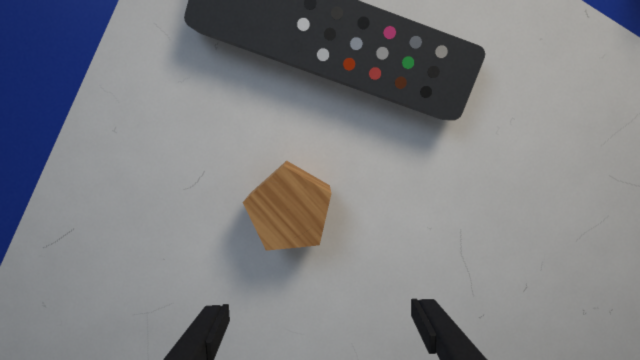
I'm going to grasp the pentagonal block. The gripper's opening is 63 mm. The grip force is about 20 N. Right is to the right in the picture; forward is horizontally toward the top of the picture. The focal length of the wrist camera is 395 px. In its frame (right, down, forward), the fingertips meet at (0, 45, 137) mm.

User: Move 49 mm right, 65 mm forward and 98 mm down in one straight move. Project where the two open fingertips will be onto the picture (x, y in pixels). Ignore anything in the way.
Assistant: (348, 118) and (459, 115)

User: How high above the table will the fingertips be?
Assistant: 29 mm

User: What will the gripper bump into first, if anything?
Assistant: Nothing
